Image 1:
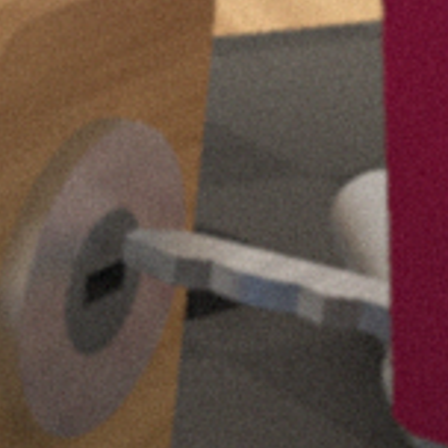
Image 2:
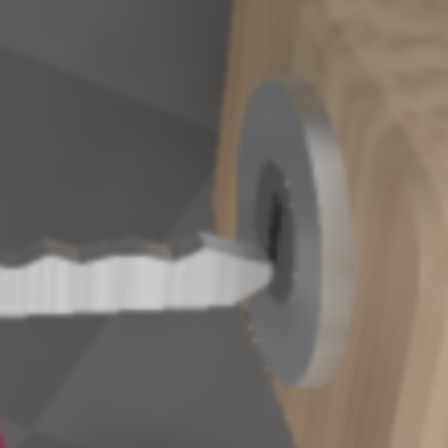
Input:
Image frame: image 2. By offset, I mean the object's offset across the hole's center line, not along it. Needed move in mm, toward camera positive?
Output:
-1.7 mm

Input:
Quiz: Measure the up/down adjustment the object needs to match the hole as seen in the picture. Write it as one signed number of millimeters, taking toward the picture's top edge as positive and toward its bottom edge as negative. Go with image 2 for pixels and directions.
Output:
+2.8 mm

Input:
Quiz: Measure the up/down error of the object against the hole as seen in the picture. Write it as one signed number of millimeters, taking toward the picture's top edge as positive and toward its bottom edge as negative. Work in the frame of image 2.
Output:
-2.8 mm
